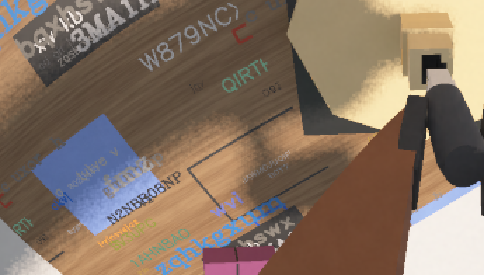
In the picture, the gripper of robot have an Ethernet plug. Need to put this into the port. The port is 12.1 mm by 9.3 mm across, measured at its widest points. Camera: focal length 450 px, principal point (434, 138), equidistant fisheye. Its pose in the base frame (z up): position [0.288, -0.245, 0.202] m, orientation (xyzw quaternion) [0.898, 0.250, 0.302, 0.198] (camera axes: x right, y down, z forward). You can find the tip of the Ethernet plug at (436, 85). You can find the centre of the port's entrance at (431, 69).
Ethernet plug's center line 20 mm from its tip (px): (445, 111)
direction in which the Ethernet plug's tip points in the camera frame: [-0.13, -0.48, 0.87]
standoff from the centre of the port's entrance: 18.3 mm
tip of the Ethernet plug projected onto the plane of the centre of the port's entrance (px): (431, 62)
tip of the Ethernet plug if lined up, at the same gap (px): (436, 92)
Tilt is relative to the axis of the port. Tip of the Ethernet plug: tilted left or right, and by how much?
Left by 3°
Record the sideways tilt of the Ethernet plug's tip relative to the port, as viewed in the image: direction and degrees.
Left, 3°
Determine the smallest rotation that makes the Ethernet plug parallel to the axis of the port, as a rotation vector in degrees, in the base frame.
[5, 1, 2]
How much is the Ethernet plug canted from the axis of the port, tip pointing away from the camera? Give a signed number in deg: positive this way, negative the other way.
4
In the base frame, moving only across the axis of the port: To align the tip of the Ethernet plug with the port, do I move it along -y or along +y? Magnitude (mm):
2.2 mm -y
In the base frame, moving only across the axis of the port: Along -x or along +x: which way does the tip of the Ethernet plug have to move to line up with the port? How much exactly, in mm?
1.8 mm +x
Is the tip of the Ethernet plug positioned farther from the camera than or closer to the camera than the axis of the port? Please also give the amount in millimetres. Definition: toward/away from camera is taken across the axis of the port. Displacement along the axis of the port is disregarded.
2.7 mm closer
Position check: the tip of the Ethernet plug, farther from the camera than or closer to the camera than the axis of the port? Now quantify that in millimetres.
2.7 mm closer
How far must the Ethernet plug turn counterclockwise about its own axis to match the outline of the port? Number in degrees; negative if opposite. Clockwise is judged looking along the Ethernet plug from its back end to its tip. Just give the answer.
2
